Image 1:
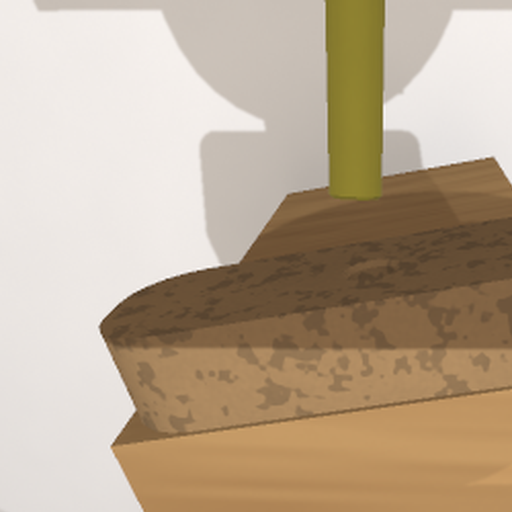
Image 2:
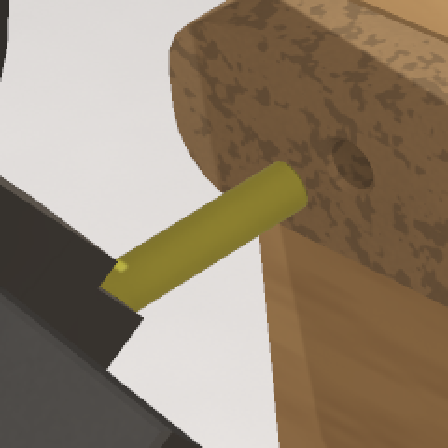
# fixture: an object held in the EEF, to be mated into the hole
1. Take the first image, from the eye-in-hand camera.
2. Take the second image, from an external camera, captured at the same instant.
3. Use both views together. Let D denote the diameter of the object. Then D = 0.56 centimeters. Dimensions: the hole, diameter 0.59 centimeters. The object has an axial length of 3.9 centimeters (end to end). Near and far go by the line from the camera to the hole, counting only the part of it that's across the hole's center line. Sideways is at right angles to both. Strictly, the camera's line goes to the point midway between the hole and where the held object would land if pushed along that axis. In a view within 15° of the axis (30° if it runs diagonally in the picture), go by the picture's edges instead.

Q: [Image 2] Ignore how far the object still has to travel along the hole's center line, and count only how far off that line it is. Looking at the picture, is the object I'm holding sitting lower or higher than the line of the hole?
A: higher

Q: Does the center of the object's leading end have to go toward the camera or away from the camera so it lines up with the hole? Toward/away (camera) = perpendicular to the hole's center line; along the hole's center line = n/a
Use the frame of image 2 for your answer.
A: Away

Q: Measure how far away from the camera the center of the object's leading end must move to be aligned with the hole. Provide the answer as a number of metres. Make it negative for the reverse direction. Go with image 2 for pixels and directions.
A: 0.002

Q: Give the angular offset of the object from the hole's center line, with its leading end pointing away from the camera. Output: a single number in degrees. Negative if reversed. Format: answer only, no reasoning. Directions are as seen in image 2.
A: -13

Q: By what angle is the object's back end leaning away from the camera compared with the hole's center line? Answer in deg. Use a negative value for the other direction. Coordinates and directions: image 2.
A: 13

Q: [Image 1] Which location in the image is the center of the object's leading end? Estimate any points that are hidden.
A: (355, 198)

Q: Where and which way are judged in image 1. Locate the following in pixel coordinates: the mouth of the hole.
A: (371, 269)

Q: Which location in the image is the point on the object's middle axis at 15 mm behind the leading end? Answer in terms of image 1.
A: (355, 25)

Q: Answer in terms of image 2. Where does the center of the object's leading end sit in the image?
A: (292, 182)

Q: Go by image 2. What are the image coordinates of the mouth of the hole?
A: (348, 167)

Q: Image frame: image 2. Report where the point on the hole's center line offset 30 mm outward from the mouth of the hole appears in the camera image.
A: (148, 307)

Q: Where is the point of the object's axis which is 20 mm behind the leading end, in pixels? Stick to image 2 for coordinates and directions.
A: (134, 280)

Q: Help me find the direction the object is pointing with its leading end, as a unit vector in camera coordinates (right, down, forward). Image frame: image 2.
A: [0.74, -0.49, 0.46]

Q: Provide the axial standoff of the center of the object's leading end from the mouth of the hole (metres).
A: 0.008 m

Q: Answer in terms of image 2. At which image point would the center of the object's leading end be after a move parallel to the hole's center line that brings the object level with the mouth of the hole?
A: (347, 145)

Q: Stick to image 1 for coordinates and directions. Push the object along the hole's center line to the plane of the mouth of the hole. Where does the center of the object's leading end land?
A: (370, 276)
